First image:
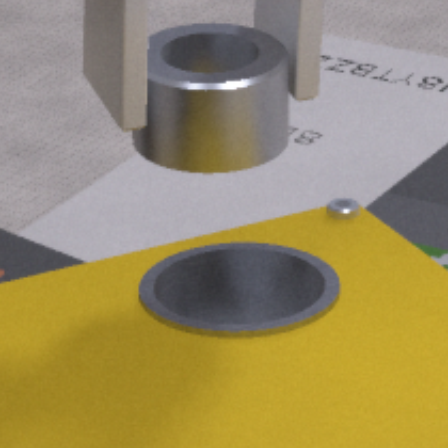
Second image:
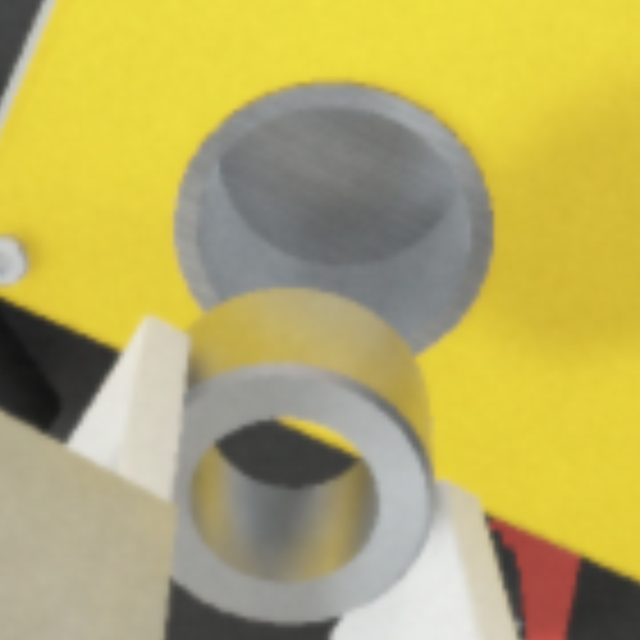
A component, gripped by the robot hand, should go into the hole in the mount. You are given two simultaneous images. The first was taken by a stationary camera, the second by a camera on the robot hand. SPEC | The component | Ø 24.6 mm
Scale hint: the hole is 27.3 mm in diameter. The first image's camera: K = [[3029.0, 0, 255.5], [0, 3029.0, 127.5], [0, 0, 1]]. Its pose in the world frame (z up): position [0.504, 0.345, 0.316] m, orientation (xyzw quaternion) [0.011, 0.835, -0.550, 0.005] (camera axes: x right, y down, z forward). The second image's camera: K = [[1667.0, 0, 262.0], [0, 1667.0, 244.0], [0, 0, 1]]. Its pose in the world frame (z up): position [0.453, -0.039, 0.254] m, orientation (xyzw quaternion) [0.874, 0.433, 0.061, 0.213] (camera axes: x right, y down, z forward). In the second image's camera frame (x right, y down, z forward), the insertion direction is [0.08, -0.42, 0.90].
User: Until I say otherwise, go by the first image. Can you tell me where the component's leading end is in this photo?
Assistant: (210,138)
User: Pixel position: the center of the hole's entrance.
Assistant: (239,285)
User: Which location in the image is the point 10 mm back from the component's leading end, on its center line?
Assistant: (210,80)
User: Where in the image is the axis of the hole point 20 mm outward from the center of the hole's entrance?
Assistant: (236,170)
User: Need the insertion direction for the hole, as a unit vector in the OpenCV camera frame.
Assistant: [0.02, 0.92, 0.39]
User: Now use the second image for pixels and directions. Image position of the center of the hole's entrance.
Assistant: (332,235)
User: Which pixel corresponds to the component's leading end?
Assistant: (291,413)
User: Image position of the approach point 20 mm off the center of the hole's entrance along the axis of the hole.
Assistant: (323,330)
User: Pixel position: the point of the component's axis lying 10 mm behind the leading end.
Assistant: (286,471)
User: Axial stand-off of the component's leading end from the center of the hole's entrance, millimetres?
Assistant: 22.6 mm
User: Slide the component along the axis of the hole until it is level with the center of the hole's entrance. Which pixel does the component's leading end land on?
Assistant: (305,298)
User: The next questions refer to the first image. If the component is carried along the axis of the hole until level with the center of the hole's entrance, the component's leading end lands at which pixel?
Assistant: (214,268)
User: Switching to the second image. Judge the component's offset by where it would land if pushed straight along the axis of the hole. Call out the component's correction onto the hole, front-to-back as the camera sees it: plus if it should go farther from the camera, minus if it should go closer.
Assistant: -7.3 mm
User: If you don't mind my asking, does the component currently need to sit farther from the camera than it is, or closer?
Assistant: closer
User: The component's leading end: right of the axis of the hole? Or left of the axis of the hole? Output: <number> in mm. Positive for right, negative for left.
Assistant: -2.0
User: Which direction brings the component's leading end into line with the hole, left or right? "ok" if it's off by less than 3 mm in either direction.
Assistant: ok
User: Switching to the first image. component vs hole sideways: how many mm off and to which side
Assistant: 3.9 mm, left
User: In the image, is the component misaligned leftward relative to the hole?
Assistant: Yes
